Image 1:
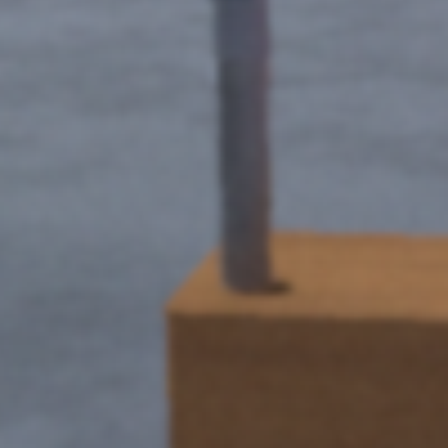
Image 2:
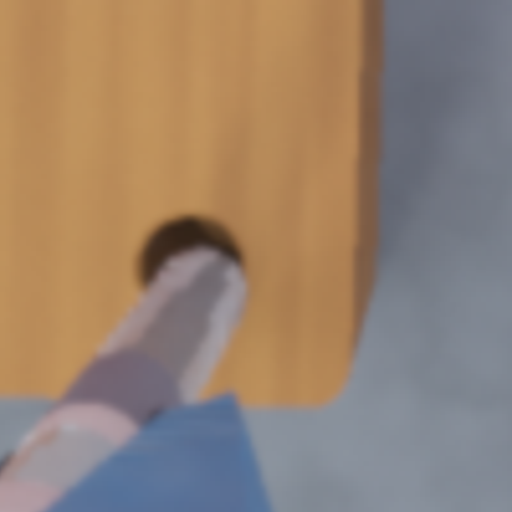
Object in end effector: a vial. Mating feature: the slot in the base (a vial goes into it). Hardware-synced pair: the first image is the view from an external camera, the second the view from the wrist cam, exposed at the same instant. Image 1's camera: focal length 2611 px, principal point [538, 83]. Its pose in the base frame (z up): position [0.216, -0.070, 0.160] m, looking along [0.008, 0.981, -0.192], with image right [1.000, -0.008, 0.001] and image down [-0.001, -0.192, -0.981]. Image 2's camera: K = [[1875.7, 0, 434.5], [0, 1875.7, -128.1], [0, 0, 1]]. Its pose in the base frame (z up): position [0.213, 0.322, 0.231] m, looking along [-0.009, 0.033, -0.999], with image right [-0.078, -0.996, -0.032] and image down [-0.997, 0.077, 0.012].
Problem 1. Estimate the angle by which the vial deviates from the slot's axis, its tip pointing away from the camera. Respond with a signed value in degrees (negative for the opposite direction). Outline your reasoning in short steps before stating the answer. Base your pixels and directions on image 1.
If it were straight, the vial would be seen about 75° from end-on
It's seen about 75° from end-on
Its rear end leans 75 - 75 = 0°
Answer: 0
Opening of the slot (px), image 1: [262, 286]
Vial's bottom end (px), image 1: [246, 287]
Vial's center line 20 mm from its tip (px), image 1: [244, 171]
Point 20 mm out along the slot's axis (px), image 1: [260, 171]
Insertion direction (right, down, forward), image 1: [0.00, 0.98, 0.19]
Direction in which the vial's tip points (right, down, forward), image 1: [0.00, 0.98, 0.19]
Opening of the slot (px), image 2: [189, 268]
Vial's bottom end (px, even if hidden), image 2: [202, 293]
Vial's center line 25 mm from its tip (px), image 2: [158, 359]
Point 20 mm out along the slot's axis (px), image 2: [154, 316]
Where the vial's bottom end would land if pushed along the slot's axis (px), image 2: [202, 292]
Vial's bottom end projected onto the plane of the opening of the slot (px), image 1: [246, 288]
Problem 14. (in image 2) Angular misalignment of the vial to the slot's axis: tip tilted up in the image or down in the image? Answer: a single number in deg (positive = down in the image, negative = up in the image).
0
